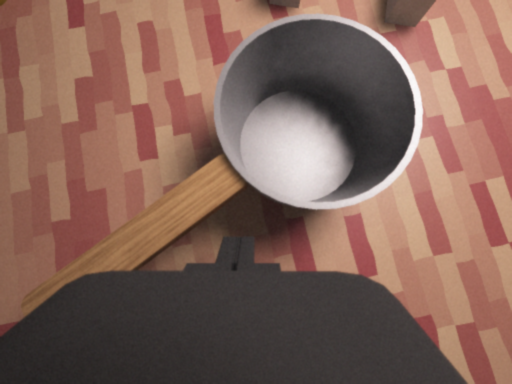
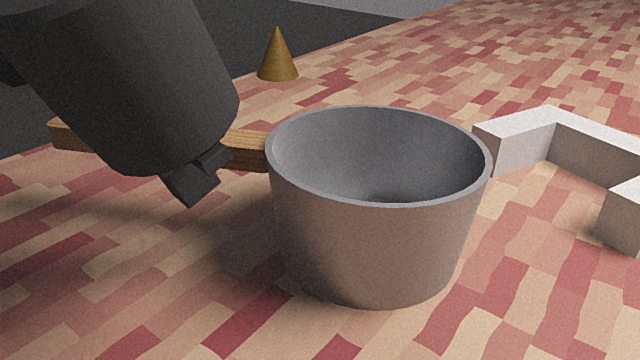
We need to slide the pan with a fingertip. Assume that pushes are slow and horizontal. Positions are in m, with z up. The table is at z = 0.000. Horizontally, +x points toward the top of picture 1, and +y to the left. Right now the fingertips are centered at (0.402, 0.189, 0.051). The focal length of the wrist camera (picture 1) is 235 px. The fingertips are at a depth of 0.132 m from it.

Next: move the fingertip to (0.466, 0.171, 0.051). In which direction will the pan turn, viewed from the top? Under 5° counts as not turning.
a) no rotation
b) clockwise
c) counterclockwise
b
